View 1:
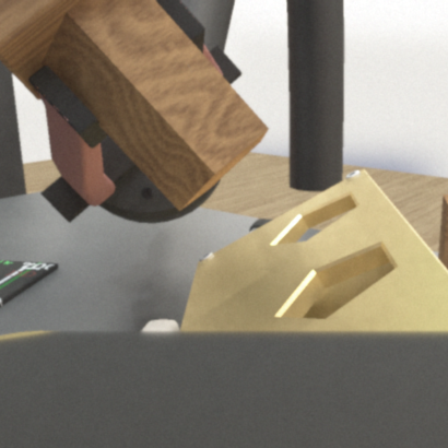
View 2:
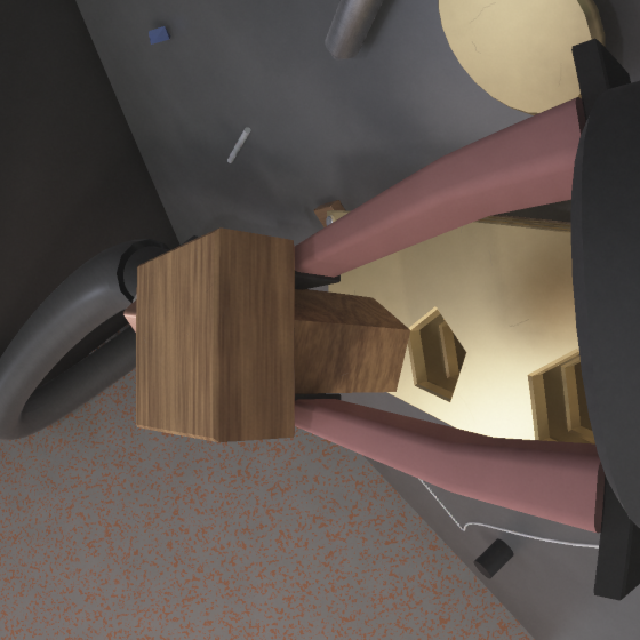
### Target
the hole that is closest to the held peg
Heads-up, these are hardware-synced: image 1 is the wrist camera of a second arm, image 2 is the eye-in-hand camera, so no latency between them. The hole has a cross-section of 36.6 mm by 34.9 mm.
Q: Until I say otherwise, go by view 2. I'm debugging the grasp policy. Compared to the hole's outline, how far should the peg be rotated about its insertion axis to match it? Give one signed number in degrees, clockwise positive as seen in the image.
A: 15°
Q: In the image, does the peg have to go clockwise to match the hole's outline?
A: Yes.
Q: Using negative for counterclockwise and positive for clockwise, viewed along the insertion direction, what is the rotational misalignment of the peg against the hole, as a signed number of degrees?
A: -15°
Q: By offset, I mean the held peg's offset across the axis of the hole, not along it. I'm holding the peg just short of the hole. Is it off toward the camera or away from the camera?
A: It's off toward the camera.
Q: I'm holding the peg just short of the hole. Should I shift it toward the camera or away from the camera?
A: I should shift it away from the camera.
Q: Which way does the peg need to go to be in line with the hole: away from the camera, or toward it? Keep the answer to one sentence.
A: It needs to go away from the camera.
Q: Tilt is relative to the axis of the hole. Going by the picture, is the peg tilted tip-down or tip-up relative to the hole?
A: tip-down
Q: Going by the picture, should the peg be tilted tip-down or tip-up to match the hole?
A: tip-up
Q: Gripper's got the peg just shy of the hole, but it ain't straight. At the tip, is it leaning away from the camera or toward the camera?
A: Away
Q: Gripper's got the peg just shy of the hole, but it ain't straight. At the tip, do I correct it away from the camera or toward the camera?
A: Toward
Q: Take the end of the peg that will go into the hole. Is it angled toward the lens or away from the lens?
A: Away from the lens
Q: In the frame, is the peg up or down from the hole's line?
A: It's up from the line in the frame.
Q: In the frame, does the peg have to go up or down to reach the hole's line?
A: It has to go down in the frame.
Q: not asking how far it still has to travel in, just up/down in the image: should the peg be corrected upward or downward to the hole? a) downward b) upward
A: a
